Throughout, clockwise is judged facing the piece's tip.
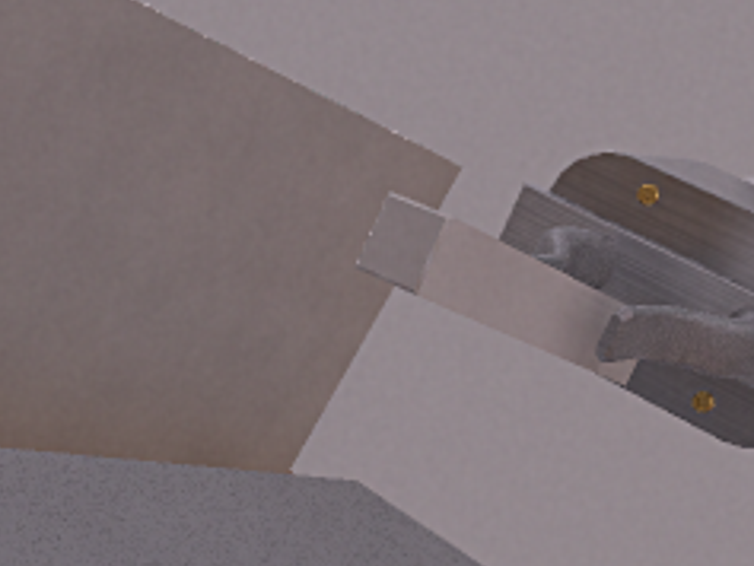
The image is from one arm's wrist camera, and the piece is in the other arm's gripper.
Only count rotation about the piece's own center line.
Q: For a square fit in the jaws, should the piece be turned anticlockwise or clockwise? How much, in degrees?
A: clockwise, 4°
